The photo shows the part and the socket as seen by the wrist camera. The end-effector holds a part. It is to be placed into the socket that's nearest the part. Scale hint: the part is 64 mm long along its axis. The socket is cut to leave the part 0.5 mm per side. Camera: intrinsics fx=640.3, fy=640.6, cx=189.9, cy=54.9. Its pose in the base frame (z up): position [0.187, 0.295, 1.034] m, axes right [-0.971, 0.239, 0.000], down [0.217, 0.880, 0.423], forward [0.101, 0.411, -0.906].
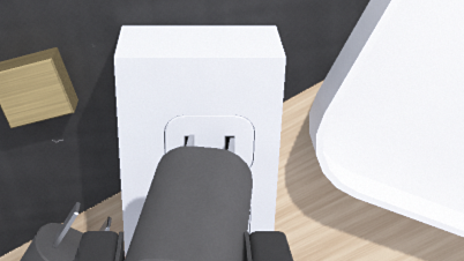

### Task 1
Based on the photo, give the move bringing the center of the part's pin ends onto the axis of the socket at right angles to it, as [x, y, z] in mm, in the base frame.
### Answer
[1.2, 1.3, 0.0]

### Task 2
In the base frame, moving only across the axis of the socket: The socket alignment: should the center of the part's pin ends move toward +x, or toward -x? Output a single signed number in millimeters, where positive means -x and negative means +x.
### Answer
-1.2

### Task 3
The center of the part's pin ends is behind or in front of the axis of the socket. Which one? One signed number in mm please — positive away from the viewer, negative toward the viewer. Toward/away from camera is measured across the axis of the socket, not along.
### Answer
-1.5

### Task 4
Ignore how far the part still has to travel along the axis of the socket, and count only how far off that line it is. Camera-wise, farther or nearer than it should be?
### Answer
Nearer

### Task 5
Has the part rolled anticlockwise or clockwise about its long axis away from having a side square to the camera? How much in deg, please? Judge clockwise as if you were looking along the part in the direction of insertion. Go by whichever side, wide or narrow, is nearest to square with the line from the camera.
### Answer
Anticlockwise, 10 degrees

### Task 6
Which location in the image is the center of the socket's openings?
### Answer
(209, 146)

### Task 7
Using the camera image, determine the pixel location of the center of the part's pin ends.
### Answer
(212, 144)

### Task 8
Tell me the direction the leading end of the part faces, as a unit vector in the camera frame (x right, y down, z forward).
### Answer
[0.15, -0.42, 0.89]

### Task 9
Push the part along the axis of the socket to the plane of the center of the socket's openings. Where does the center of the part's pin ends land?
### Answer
(212, 142)
